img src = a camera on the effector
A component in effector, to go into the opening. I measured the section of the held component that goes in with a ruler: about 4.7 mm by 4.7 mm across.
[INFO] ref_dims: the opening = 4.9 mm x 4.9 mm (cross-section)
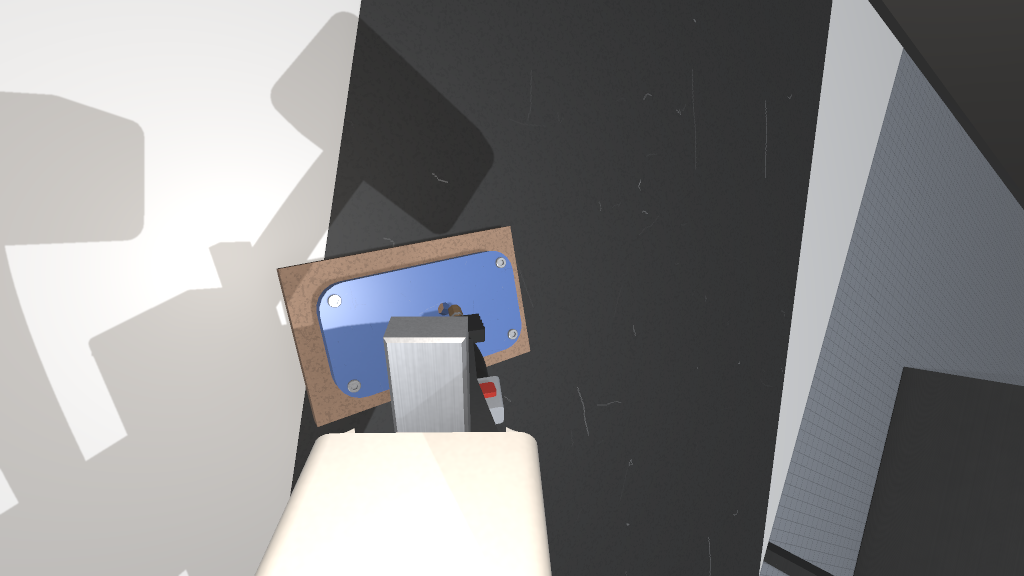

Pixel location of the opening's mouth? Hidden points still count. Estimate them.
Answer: x=444, y=309

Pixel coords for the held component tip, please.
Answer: x=454, y=309

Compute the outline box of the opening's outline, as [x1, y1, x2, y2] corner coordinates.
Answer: [437, 302, 450, 315]

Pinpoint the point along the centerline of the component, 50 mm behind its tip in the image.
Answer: x=484, y=393

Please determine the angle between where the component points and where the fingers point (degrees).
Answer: 14.1 deg

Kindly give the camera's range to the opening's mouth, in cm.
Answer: 18.1 cm

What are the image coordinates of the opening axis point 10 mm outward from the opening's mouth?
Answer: x=455, y=311

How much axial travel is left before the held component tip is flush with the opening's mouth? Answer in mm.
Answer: 4 mm

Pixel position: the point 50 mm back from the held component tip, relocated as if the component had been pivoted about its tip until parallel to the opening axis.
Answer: x=526, y=326

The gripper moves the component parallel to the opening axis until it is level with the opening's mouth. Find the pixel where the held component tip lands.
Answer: x=450, y=308

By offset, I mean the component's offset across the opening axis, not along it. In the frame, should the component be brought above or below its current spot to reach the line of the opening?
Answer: Below

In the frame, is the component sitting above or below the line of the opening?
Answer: Above

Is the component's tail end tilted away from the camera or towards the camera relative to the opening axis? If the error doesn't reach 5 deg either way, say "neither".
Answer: towards

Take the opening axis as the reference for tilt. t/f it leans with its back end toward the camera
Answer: true

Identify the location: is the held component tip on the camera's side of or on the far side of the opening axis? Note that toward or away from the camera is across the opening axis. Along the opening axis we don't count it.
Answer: far side

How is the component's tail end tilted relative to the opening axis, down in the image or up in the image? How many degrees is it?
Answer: down, 25.5 deg
